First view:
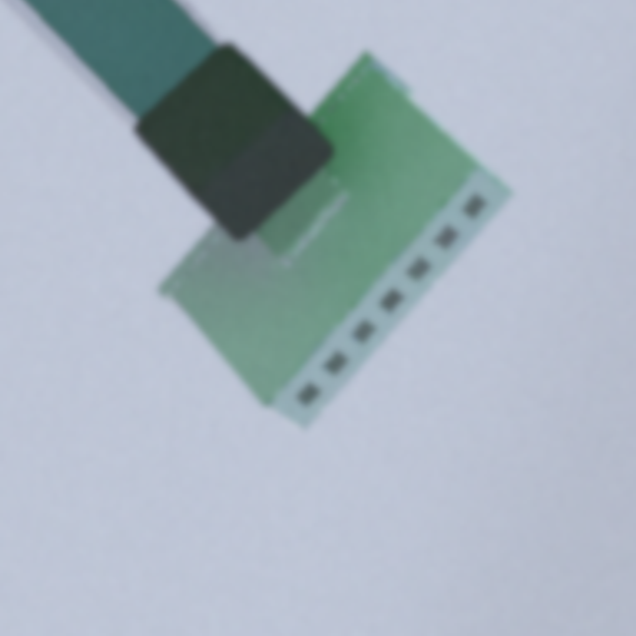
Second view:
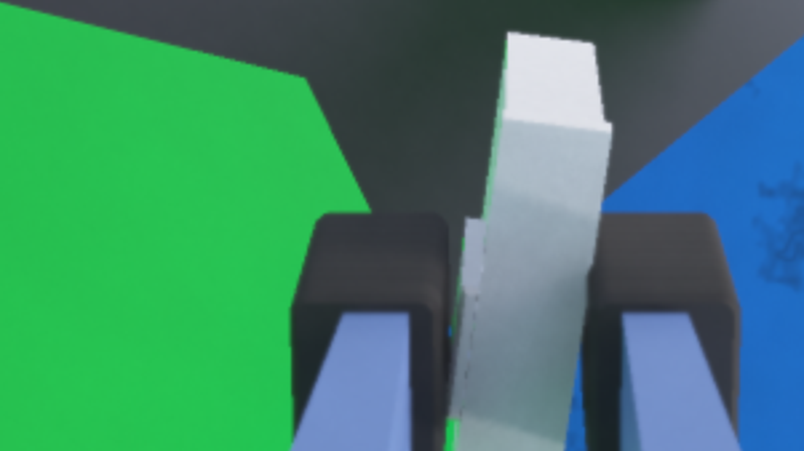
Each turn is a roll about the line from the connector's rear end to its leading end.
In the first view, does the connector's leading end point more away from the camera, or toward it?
toward

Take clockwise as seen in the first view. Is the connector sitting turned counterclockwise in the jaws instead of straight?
yes

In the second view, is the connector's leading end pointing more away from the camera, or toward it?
away
